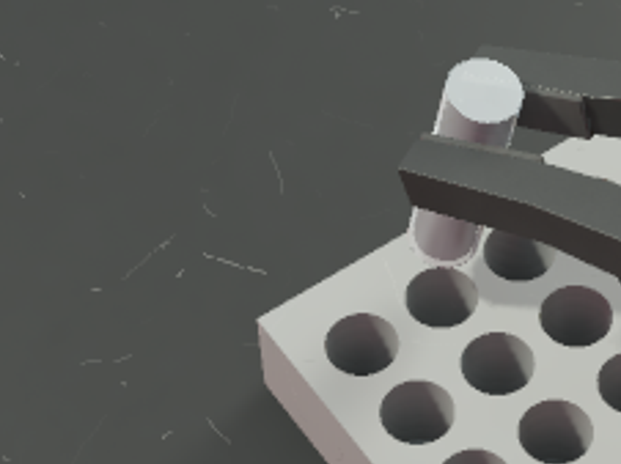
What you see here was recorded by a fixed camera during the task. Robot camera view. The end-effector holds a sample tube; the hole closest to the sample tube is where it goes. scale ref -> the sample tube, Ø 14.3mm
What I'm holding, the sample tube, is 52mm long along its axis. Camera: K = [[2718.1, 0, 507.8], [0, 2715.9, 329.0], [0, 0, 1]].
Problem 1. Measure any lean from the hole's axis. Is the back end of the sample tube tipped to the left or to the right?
right
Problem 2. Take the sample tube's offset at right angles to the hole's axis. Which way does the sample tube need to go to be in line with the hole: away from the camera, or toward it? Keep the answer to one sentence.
It needs to go toward the camera.
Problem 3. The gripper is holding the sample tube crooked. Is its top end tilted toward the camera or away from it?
toward
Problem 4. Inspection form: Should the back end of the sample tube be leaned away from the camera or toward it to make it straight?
The back end should be leaned 3° away from the camera.
